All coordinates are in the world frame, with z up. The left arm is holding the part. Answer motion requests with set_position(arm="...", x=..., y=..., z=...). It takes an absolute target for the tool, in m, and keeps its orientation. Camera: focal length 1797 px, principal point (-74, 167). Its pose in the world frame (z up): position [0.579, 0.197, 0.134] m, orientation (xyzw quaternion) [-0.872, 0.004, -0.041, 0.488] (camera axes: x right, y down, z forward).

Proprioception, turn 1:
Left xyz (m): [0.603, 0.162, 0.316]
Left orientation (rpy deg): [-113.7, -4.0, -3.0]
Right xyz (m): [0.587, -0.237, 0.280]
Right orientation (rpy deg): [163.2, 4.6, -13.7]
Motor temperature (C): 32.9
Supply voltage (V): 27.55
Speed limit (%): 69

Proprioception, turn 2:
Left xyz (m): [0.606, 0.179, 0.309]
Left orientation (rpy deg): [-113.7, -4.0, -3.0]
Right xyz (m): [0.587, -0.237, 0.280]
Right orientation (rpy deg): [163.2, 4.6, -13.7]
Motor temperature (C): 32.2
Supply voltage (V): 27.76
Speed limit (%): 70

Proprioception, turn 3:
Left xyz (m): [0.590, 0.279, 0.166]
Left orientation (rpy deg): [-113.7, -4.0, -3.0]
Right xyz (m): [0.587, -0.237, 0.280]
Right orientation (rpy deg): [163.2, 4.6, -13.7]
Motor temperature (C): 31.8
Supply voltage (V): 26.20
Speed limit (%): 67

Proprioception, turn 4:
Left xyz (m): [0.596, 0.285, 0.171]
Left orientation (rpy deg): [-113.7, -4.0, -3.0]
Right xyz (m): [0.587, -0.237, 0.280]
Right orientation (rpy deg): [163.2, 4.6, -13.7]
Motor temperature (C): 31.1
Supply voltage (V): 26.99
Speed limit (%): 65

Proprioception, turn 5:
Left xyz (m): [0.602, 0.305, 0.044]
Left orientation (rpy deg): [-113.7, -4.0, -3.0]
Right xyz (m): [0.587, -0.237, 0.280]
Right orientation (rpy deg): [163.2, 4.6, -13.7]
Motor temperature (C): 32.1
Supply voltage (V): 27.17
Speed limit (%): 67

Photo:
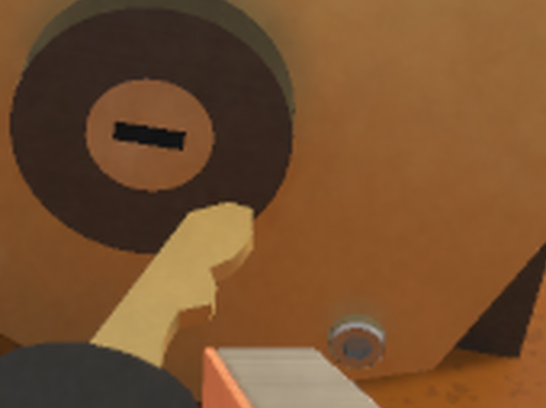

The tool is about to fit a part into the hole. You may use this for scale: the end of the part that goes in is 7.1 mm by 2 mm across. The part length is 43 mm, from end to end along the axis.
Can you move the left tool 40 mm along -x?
set_position(arm="left", x=0.562, y=0.305, z=0.044)
